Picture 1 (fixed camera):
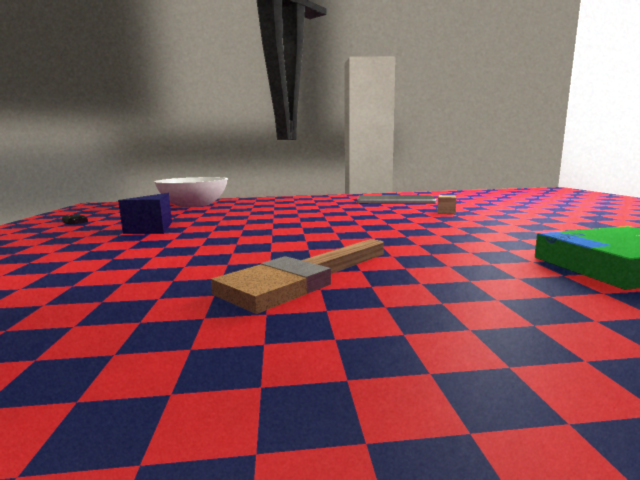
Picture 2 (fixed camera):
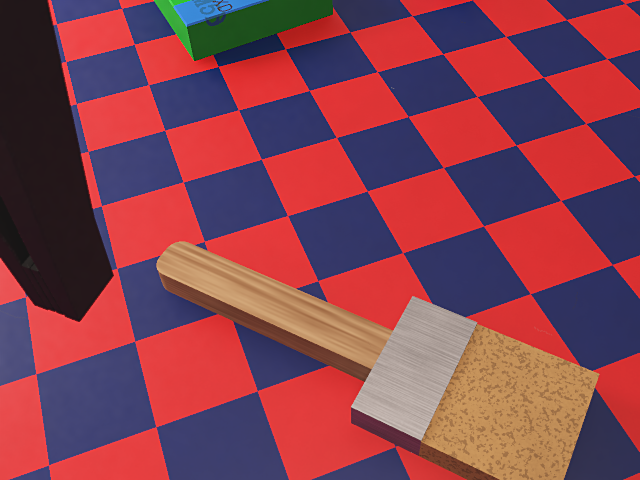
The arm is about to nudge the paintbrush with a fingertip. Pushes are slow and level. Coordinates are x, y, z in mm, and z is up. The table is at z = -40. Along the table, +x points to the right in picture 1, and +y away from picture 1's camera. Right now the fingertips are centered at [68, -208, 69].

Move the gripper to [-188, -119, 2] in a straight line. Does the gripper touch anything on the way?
No.
